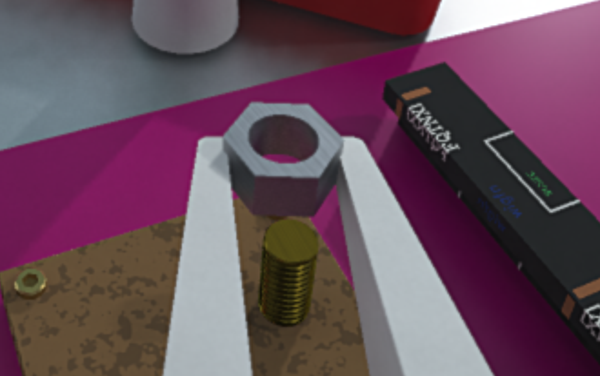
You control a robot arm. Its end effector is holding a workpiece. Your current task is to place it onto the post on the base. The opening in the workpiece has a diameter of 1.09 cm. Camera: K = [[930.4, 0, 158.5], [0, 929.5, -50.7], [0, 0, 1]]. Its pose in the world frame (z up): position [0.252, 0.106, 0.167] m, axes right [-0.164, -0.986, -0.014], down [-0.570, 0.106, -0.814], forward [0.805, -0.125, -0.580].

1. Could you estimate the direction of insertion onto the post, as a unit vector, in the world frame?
[0.00, 0.00, -1.00]
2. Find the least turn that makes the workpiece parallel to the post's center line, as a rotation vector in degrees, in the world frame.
[-1, -4, 0]
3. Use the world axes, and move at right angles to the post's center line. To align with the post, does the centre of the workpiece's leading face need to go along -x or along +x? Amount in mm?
+x, 5 mm
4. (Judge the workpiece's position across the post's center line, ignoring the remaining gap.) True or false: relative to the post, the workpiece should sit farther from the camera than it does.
True
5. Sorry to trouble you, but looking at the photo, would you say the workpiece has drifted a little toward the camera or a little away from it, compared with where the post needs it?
toward
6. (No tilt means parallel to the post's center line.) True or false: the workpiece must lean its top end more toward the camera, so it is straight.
True
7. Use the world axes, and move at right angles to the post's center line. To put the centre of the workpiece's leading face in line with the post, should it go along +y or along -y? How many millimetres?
-y, 5 mm
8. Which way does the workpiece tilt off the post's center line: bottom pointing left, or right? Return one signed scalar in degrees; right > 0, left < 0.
0
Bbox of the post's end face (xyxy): [263, 218, 318, 263]
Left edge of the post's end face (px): (264, 236)
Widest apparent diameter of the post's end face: 55 px
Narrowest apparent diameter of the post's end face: 44 px
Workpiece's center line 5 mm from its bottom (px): (281, 155)
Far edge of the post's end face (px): (292, 218)
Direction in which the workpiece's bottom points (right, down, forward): [0.00, 0.85, 0.52]
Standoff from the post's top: 23 mm
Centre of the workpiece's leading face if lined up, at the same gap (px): (300, 149)
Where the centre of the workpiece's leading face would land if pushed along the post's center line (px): (271, 268)
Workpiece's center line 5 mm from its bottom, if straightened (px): (281, 156)
